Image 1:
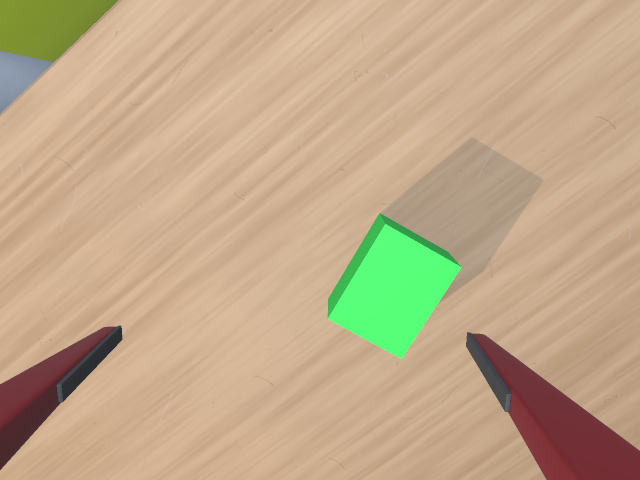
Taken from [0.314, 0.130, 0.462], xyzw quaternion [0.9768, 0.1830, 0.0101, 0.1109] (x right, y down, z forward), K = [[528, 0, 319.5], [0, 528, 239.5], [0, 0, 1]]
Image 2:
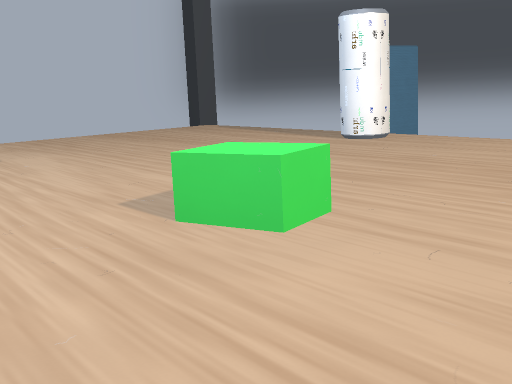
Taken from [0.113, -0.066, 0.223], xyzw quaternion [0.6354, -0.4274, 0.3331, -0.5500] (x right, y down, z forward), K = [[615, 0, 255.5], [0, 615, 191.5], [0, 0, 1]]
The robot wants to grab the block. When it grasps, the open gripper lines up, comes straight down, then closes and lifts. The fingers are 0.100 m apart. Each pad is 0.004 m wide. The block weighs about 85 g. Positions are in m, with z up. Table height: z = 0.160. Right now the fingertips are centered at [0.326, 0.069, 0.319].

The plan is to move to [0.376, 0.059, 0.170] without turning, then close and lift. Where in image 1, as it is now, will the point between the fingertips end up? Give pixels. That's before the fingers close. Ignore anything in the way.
[388, 277]

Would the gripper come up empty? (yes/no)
no
